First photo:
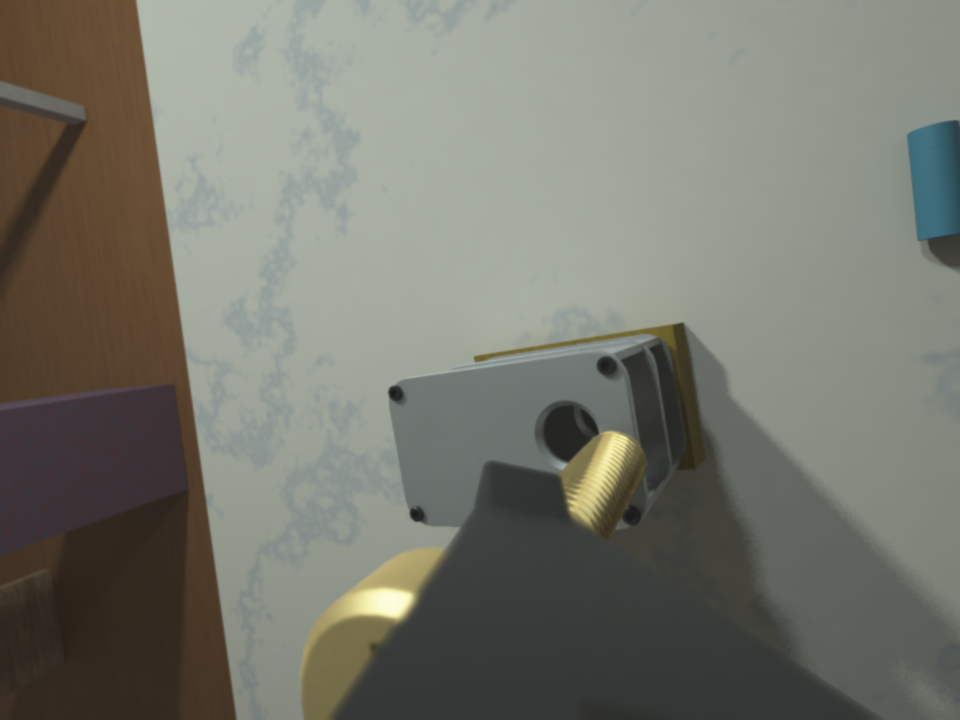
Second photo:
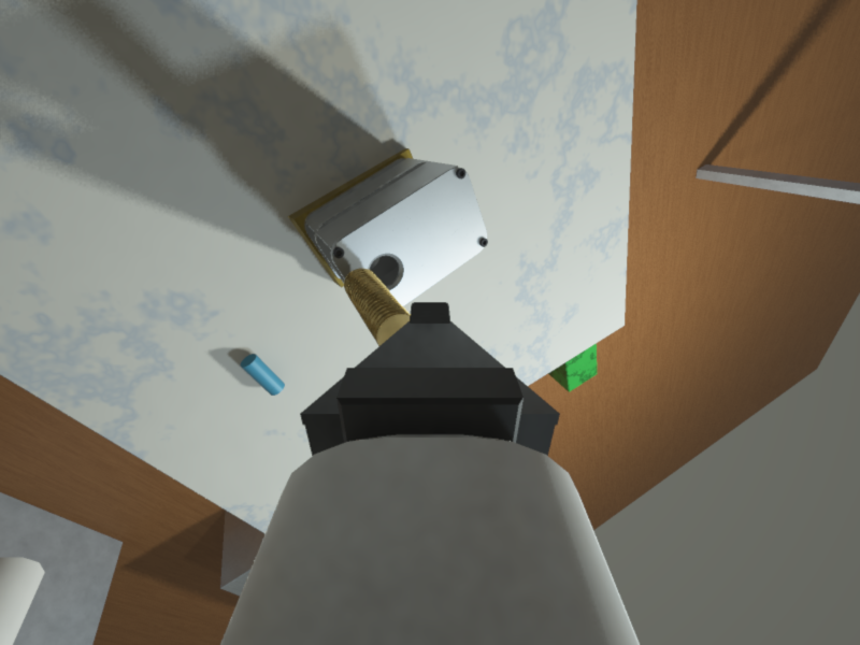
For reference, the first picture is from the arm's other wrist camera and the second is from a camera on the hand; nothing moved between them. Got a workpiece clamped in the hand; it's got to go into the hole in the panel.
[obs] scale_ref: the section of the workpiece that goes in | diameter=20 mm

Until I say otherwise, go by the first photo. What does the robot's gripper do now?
Tilt the workpiece's back end 3° left, pivoting on its tip. Shift the workpiece 18.6 mm left and 3.7 mm up in the image. Then guide it straight in.
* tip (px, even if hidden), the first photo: (615, 460)
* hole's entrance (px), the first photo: (568, 436)
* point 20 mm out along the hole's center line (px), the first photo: (545, 451)
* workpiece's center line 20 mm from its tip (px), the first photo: (600, 480)
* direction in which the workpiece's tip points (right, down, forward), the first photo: [0.43, -0.13, 0.89]
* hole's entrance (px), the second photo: (385, 272)
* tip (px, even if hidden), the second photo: (360, 283)
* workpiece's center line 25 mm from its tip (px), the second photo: (372, 300)
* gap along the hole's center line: 6.9 mm
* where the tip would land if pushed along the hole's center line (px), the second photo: (356, 279)
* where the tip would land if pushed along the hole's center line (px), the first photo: (621, 454)
